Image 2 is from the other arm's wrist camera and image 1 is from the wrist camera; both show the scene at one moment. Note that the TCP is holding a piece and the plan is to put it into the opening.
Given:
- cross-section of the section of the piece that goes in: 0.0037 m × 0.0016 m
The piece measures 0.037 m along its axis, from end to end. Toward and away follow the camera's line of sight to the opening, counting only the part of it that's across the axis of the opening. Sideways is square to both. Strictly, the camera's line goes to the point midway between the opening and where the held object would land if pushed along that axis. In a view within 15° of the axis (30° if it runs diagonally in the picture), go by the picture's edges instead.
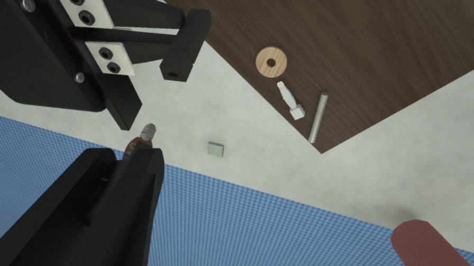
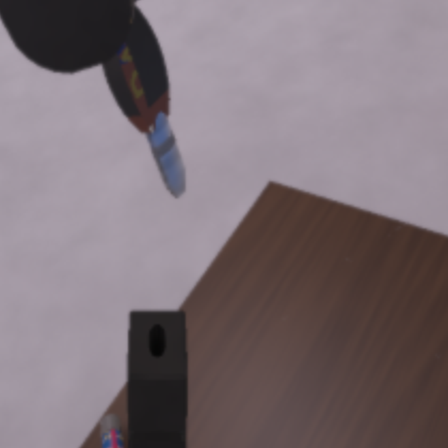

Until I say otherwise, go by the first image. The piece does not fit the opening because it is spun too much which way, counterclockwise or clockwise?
clockwise

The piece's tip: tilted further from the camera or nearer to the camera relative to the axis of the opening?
further

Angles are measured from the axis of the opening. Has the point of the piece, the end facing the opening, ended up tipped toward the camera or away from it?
Away from it

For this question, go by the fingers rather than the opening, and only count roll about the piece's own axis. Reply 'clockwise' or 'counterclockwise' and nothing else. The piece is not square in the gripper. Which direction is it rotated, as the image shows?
clockwise

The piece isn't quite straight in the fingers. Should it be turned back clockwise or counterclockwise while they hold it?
It should be turned back counterclockwise, 29 degrees.

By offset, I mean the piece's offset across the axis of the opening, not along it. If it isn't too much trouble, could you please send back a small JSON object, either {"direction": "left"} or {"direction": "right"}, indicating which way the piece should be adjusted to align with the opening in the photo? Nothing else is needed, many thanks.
{"direction": "left"}

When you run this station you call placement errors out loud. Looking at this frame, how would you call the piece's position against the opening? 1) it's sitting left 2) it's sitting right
2

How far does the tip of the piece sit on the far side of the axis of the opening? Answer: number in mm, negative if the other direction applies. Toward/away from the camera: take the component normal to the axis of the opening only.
2.1
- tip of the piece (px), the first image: [152, 124]
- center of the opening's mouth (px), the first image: [172, 74]
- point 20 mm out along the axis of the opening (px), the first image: [151, 118]
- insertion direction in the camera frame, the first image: [0.19, -0.81, 0.56]
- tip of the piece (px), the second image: [180, 193]
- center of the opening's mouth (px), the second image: [157, 340]
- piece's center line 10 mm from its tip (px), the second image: [149, 104]
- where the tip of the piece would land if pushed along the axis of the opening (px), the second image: [178, 341]
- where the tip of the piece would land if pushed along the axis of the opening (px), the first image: [173, 79]

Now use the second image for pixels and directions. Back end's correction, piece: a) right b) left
a

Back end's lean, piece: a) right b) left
b
